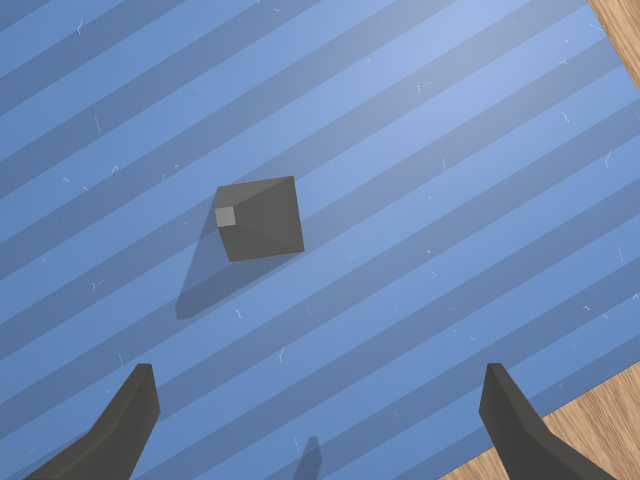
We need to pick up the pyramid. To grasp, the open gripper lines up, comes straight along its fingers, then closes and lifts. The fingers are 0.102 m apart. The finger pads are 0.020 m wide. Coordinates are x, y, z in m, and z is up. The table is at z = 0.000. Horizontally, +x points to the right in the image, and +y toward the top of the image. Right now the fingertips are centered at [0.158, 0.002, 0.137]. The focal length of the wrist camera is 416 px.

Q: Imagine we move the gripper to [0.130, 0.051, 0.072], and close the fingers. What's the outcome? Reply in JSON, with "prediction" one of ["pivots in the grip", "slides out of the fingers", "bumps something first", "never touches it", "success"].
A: {"prediction": "success"}

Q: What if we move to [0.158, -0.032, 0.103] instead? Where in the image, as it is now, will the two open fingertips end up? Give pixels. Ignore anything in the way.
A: [191, 438] and [447, 437]

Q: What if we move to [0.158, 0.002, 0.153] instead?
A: [133, 412] and [505, 412]
